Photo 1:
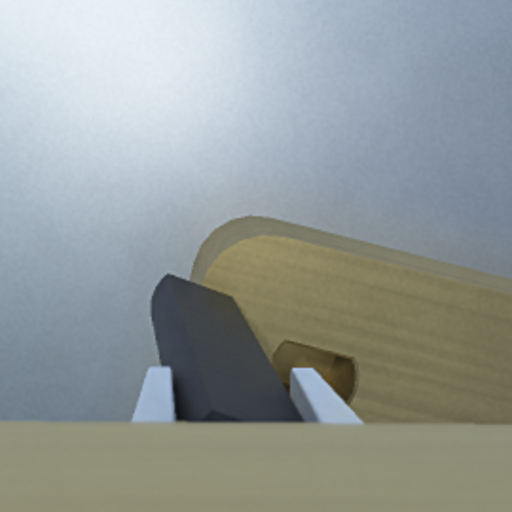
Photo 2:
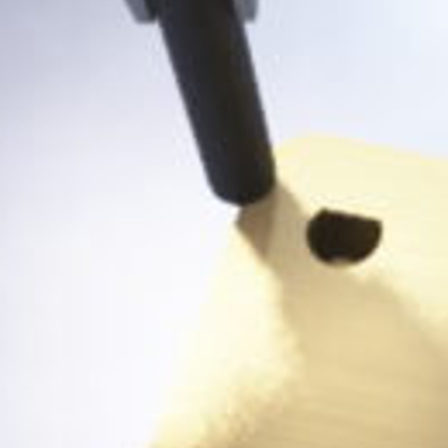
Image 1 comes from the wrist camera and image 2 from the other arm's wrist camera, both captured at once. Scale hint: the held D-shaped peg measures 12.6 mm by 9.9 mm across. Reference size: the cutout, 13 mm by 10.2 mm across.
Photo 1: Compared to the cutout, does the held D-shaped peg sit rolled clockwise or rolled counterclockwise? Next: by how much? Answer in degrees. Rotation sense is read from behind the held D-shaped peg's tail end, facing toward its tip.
6° clockwise

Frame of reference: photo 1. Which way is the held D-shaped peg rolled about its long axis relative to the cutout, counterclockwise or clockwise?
Clockwise

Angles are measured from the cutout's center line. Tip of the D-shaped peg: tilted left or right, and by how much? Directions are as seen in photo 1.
Left by 2°

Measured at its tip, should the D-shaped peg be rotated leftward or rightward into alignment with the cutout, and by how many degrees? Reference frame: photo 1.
Rightward, 2°

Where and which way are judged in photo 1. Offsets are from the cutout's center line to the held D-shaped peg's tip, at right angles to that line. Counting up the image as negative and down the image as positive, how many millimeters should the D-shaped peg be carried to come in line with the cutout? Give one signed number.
+11 mm

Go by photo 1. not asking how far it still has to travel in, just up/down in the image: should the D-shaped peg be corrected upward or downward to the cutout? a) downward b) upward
a

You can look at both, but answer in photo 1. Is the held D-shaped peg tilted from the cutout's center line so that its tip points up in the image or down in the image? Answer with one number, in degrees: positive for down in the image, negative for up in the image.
0

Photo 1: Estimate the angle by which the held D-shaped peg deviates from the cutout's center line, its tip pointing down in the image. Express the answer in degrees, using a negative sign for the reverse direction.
0
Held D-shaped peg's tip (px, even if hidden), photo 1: [192, 307]
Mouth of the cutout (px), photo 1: [313, 375]
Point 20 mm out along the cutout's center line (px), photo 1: [333, 413]
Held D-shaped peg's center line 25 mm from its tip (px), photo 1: [206, 344]
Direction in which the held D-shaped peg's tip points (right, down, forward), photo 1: [-0.04, 0.06, 1.00]
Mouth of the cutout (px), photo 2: [344, 232]
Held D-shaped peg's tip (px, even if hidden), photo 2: [243, 177]
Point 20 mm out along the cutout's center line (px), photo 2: [330, 177]
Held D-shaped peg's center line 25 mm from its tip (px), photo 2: [223, 101]
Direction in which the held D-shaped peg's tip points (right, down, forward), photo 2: [-0.05, 0.53, 0.85]
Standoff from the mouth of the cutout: 2 mm
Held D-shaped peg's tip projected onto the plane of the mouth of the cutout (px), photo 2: [245, 182]
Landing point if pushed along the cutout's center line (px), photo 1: [191, 304]
